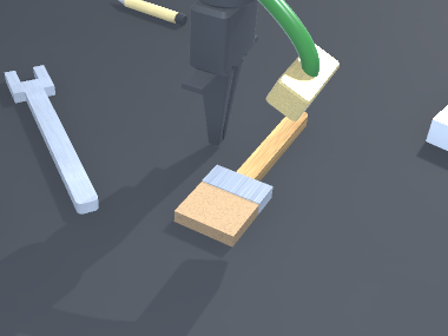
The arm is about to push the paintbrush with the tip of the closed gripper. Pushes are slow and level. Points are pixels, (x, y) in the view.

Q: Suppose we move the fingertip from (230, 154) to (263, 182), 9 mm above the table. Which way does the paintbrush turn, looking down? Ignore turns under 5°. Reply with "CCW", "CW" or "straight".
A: CW
